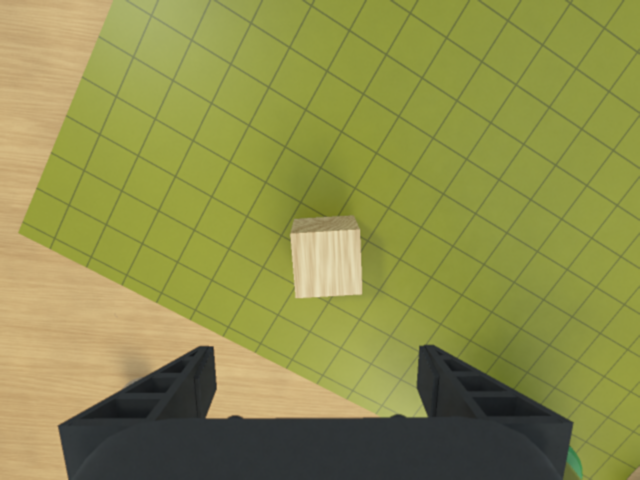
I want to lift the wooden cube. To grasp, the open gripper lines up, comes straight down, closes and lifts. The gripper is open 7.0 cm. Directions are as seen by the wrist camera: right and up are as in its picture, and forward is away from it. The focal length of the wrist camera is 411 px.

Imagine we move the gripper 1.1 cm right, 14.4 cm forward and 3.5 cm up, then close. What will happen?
It's held firmly, and lifts cleanly.

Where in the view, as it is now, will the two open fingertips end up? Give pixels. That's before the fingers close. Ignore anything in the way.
(284, 252) and (384, 252)

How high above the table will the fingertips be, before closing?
2.0 cm

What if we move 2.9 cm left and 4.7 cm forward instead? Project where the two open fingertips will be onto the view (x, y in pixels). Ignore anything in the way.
(179, 335) and (331, 335)

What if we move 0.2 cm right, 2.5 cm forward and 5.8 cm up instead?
(237, 206) and (408, 206)

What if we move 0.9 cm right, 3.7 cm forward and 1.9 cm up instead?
(257, 298) and (417, 298)

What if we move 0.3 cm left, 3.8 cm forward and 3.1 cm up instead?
(231, 270) and (390, 269)

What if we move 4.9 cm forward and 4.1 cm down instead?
(242, 421) and (392, 420)

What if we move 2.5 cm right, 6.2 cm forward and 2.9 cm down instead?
(297, 386) and (437, 386)

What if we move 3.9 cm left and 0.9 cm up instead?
(102, 342) and (304, 341)

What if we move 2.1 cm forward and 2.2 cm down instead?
(229, 407) and (405, 406)
